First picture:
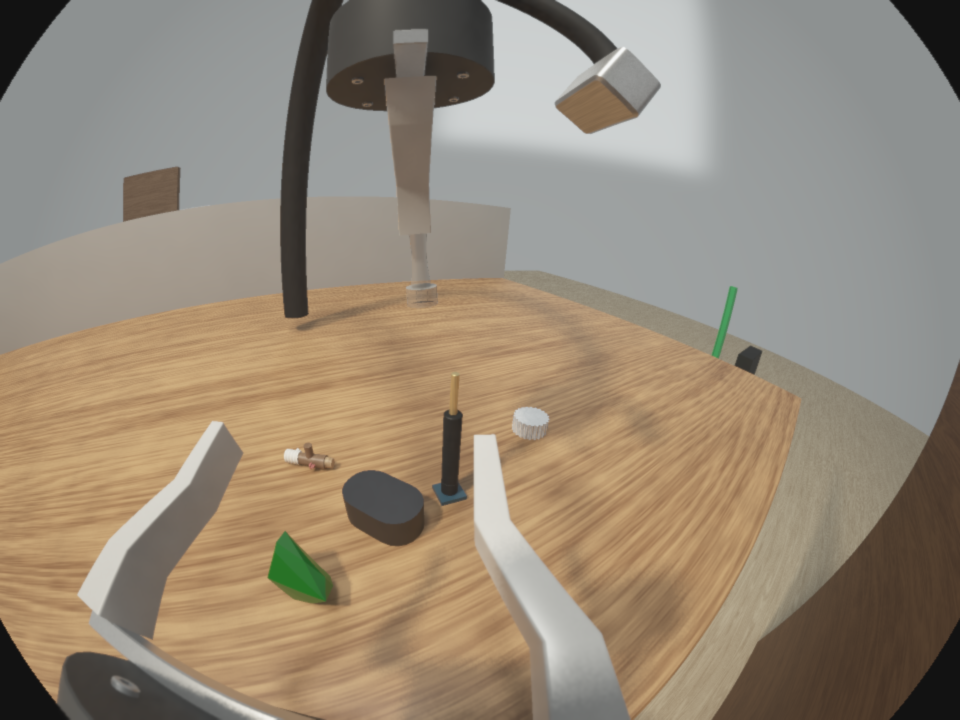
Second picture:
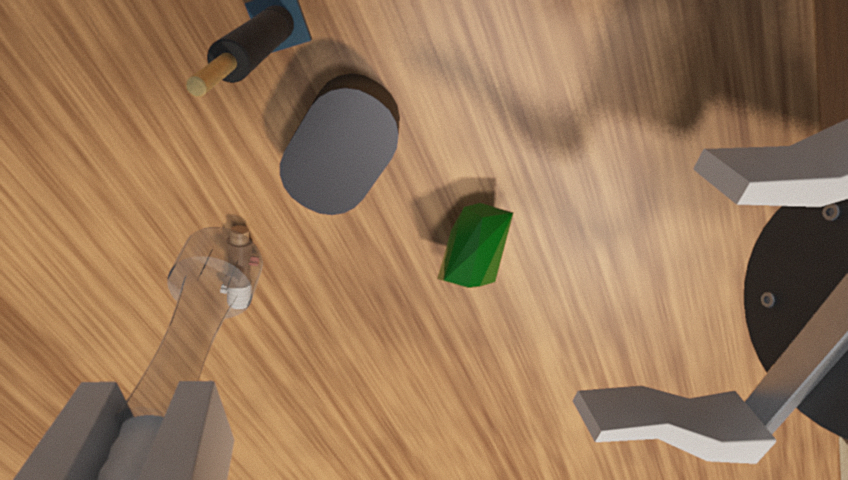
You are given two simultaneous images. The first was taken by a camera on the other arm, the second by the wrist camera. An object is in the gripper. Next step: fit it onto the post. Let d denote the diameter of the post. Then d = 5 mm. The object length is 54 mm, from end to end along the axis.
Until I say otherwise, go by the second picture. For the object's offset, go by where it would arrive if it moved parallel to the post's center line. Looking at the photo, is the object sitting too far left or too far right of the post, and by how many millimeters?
Too far right, 16.3 mm
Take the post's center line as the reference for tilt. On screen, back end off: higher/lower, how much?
Lower, 6°
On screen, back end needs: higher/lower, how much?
Higher, 6°
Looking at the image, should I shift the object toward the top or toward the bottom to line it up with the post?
Shift it toward the top of the image.
